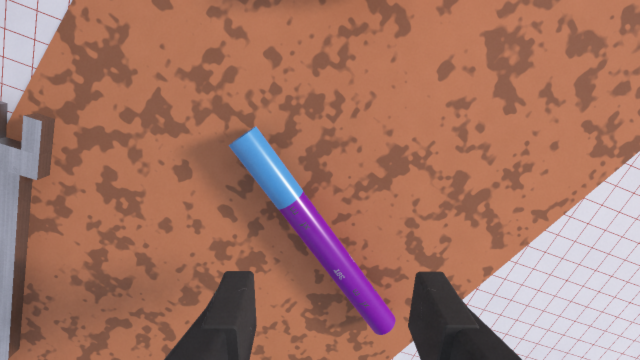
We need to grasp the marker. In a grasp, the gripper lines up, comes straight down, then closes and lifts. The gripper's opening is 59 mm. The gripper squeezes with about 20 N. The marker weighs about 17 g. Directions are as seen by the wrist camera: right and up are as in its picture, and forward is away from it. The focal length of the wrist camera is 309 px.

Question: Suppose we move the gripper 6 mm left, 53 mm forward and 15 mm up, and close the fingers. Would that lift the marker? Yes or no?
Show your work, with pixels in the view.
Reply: Open fingertips: (264, 234) and (371, 235)
Their height above the table: 7 mm
Way in: clear.
The fingers overlap it by 9 mm from their tips.
Width at the pads: 35 mm
Once gripped, the pads press on it head-on.
Weight: about 17 g
Center of mass: (321, 240), 3 mm horizontally from the middle of where it's gripped
The pads can hold that.
Answer: Yes

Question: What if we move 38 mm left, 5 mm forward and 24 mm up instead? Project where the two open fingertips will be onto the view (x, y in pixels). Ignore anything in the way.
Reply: (161, 233) and (312, 234)
